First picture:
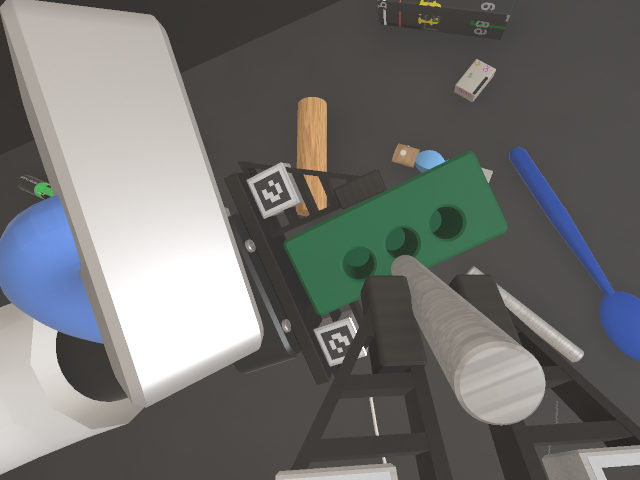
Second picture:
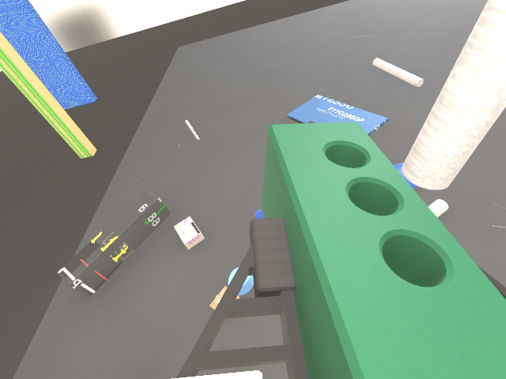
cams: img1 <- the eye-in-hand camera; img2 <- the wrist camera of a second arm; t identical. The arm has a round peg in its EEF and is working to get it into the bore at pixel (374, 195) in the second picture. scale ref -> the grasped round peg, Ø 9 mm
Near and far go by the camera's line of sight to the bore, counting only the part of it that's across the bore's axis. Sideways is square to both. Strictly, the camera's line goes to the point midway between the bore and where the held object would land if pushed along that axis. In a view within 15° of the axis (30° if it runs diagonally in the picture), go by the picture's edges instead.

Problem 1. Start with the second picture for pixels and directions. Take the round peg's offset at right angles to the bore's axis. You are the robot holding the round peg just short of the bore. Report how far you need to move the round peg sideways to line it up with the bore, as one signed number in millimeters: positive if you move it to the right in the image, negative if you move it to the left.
-6.8 mm

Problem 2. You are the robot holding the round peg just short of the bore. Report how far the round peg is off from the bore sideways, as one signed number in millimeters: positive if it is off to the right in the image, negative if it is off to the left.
+6.8 mm

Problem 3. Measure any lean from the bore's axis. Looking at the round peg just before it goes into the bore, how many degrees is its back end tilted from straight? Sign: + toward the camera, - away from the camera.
+2°
